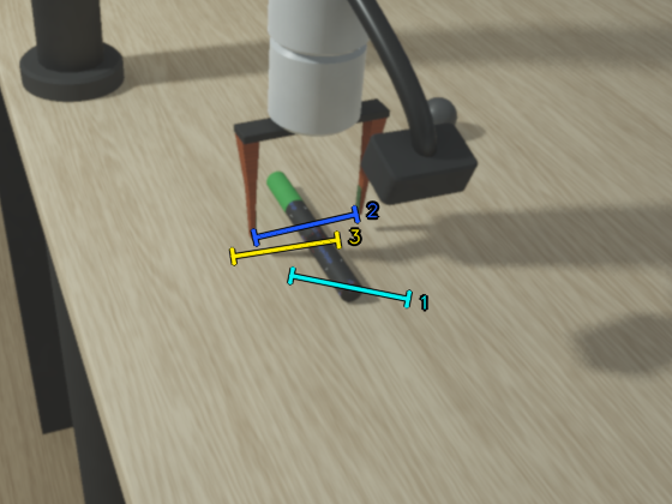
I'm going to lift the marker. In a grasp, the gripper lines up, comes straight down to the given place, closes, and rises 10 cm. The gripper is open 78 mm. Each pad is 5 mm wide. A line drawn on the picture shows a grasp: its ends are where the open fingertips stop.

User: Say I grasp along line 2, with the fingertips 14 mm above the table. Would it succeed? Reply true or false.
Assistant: false
